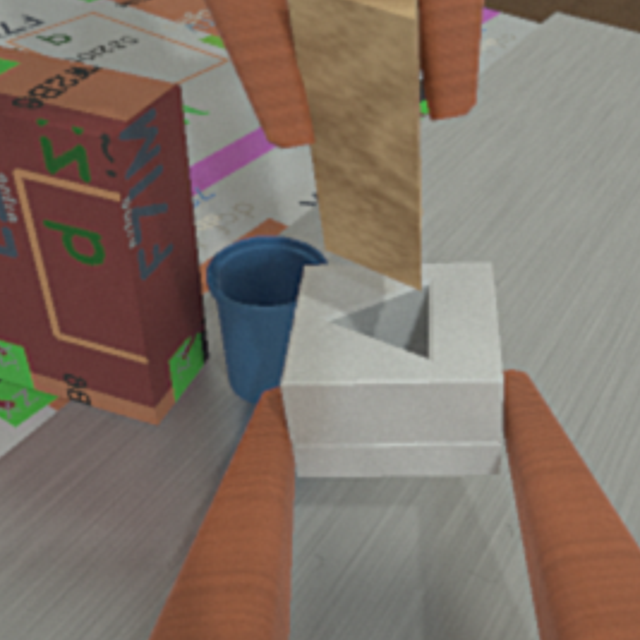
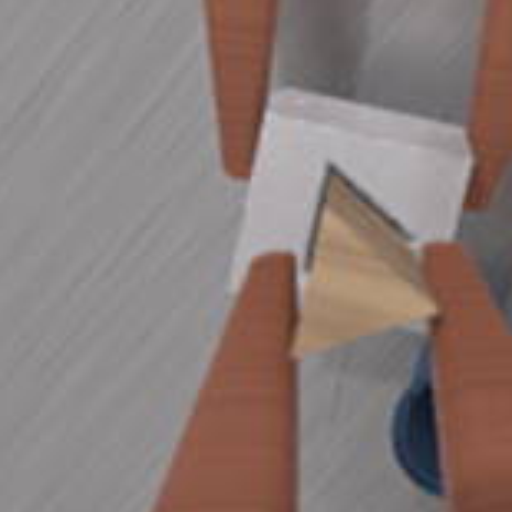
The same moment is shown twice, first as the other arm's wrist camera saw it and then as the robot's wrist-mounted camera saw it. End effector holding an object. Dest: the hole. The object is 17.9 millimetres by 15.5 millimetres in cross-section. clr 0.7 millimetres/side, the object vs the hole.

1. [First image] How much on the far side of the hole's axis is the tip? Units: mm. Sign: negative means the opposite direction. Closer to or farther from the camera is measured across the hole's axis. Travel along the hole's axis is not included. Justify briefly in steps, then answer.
The first image: tip at (389, 249), hole at (395, 317)
The second image: tip at (351, 236), hole at (348, 226)
Let g be the gap along the axis, d the offset away from the first image's camera, and s the offset to the right in the first image
s ≈ -0.2 mm
In the first image it looks 10.8 mm out along the axis: 0.77 g + 0.64 d = 10.8
In the second image it looks 1.5 mm out along the axis: 0.31 g + 0.95 d - 0.06 s = 1.5
Solving: g = 17.5 mm, d = -4.1 mm
Answer: -4.1

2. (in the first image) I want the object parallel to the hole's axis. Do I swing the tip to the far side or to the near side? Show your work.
If it were straight, the object would be seen about 55° from end-on
It's seen about 44° from end-on
Its back end leans 55 - 44 = 11° to the near side, so its tip points to the far side
Answer: Near side

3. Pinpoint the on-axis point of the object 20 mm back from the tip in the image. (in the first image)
(383, 152)

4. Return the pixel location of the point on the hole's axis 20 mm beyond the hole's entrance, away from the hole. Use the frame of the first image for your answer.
(389, 222)

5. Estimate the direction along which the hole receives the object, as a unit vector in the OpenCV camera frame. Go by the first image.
[0.02, 0.80, 0.60]

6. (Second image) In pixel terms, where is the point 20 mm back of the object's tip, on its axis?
(351, 256)

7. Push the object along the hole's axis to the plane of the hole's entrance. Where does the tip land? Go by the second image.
(353, 202)

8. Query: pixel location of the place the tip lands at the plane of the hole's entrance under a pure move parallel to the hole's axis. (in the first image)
(395, 333)

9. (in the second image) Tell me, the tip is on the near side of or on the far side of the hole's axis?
Near side

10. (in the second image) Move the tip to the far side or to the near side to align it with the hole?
Far side
